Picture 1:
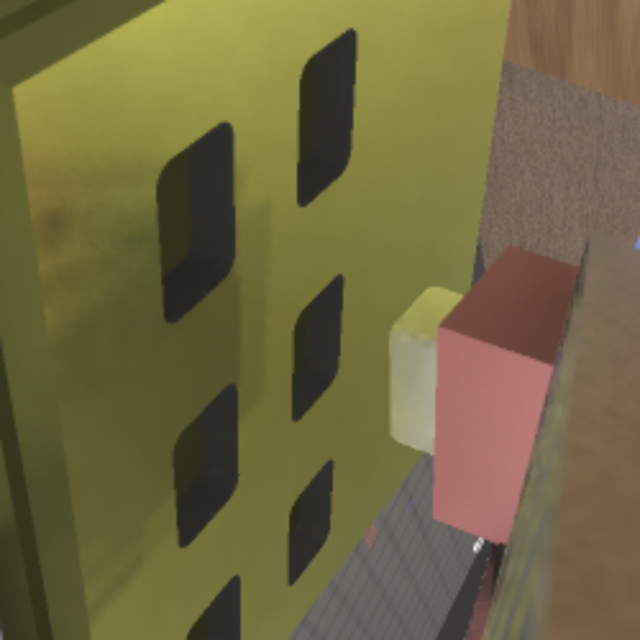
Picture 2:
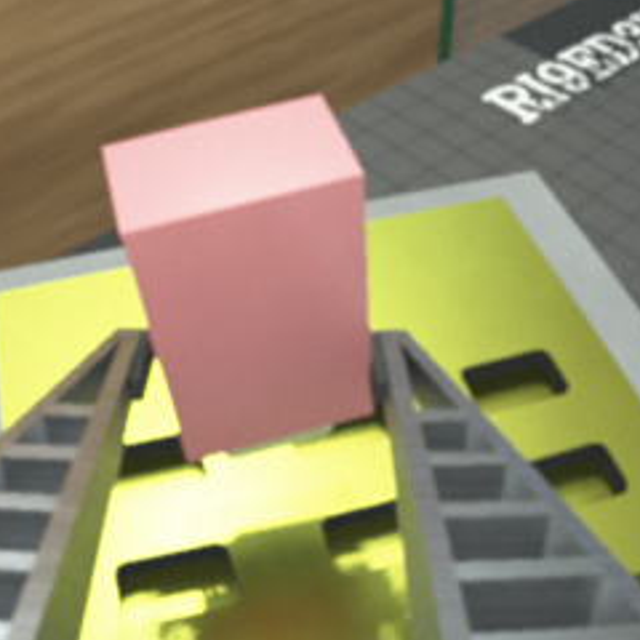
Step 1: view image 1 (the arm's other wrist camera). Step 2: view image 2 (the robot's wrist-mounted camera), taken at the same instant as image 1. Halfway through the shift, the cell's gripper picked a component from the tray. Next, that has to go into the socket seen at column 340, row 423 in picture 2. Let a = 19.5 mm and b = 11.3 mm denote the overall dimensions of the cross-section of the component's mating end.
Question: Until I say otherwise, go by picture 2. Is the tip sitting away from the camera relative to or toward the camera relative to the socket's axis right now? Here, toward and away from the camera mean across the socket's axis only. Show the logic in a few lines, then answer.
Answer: Picture 2: tip at [272, 424], socket at [340, 423]
Picture 1: tip at [410, 362], socket at [317, 349]
Let g be the gap along the axis, d the offset away from picture 2's camera, and s the offset to the right in picture 2
s ≈ -13.0 mm
In picture 2 it looks -0.8 mm out along the axis: 0.62 g + 0.78 d + 0.04 s = -0.8
In picture 1 it looks 11.6 mm out along the axis: 0.93 g + 0.32 d + 0.18 s = 11.6
Solving: g = 20.8 mm, d = -16.9 mm
Answer: Toward
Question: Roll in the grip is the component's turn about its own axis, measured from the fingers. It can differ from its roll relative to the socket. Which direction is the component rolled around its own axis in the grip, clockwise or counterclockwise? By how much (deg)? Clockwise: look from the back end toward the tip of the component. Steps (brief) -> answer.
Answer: Across its tip, its midline runs from [222, 438] to [322, 411]
Square in the fingers, that would run from [220, 426] to [324, 422]
So it's rolled about 16° counterclockwise
Answer: Counterclockwise, 16 degrees
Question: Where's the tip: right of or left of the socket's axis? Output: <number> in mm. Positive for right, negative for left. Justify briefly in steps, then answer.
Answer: Tip at [272, 424], socket at [340, 423]
Gap along the axis ≈ 20.8 mm
Pushed straight in, it lands at [274, 490]
Its miss has a component of 64.7 px left
Scale that way ≈ 4.99 px/mm
Offset = 64.7 / 4.99 = 13.0 mm
Answer: -13.0
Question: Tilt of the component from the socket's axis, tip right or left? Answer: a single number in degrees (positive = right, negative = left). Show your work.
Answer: Tip at [272, 424]
50 mm back along its center line: [236, 216]
If it were straight, that would be at [263, 204]
The difference has a component of 26.2 px left
At about 7.08 px/mm, that's 26.2 / 7.08 = 3.7 mm
Its back end leans asin(3.7 / 50) = 4° that way, so its tip points right
Answer: 4
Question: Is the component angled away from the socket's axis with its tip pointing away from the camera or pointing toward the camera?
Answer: Away
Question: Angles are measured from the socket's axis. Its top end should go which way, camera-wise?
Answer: Away from the camera.
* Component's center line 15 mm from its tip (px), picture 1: [514, 399]
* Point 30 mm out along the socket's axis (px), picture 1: [498, 423]
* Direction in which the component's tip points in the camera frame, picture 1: [-0.91, -0.30, 0.28]
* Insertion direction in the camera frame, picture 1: [-0.91, -0.35, 0.20]
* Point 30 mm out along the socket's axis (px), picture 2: [344, 321]
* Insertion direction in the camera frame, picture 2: [0.03, 0.74, 0.67]
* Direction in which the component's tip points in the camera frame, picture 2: [0.10, 0.71, 0.70]
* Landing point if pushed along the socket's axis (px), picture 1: [272, 306]
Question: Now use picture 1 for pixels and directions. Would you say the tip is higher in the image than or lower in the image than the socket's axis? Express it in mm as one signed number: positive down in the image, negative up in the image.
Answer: -3.2
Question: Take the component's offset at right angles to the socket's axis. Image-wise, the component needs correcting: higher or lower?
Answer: Lower
